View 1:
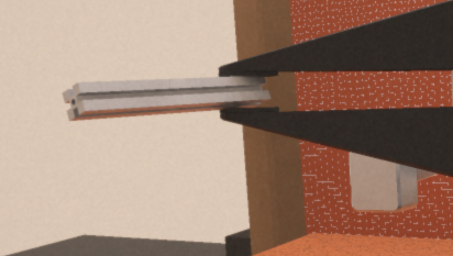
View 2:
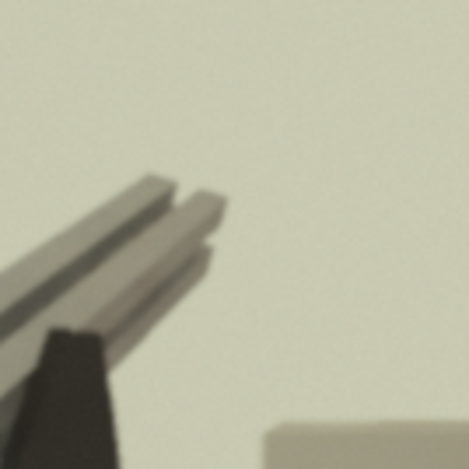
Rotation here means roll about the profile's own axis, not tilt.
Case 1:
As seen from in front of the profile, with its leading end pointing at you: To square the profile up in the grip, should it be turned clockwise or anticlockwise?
clockwise

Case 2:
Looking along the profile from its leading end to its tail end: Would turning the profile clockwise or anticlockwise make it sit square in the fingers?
clockwise

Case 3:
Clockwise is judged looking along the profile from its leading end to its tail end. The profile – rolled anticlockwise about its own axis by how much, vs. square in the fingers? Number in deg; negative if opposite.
18
